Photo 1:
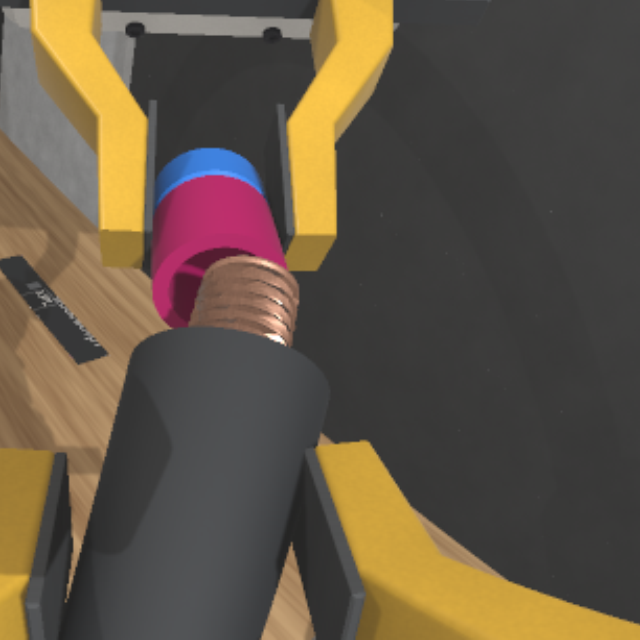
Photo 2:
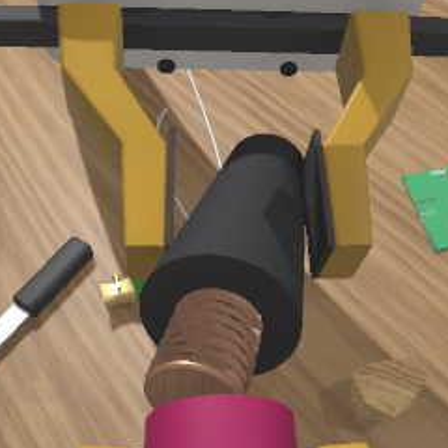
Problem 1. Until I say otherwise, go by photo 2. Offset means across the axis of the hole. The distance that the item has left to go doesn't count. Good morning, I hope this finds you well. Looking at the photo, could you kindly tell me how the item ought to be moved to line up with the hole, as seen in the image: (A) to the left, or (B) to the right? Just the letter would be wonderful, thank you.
B
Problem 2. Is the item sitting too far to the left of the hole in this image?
Yes
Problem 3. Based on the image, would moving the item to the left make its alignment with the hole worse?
Yes
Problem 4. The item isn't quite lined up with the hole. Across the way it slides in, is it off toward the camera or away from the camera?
toward
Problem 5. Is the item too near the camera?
Yes
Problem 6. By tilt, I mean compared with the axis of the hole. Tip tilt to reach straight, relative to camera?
17° away from the camera.
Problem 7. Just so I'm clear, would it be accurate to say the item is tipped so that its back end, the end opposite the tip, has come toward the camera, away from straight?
No
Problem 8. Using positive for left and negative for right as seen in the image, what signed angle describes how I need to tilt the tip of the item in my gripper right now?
-14°
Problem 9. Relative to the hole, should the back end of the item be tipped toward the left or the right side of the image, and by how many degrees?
Toward the left side, 14 degrees
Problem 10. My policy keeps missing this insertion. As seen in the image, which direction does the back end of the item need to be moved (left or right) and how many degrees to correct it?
Left, 14 degrees
